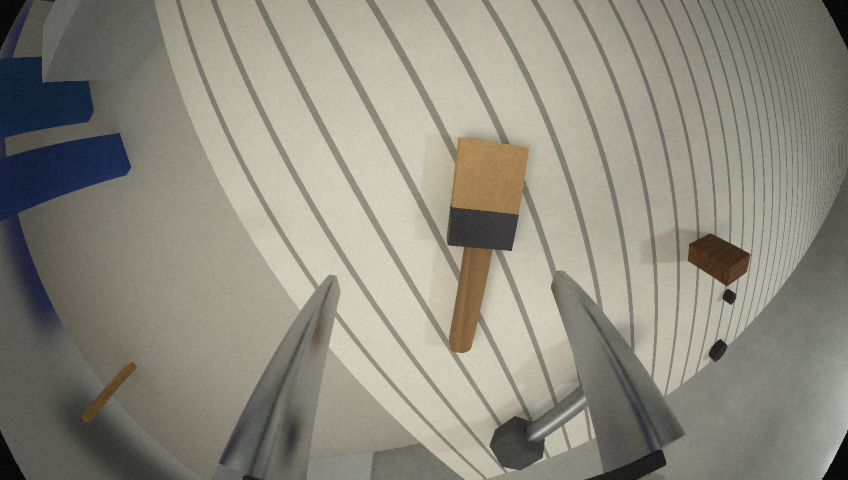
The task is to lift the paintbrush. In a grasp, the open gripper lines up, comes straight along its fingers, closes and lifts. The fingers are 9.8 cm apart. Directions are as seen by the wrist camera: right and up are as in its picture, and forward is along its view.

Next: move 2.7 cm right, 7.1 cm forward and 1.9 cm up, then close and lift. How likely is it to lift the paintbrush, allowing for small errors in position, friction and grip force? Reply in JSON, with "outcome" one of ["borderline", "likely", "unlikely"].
{"outcome": "likely"}
